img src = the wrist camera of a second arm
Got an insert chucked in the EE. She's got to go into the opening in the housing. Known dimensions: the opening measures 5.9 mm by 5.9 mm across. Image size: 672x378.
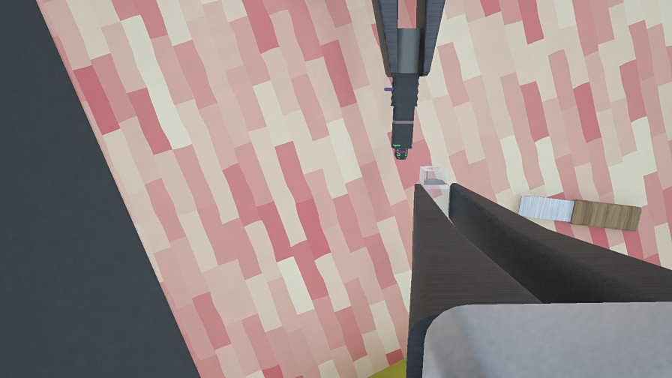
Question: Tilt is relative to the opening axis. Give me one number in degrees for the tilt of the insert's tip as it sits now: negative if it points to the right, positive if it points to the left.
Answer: +2°
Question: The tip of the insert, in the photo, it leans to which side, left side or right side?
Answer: left
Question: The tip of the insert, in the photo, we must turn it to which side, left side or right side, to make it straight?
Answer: right
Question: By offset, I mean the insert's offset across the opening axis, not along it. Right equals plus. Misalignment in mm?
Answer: -14.9 mm
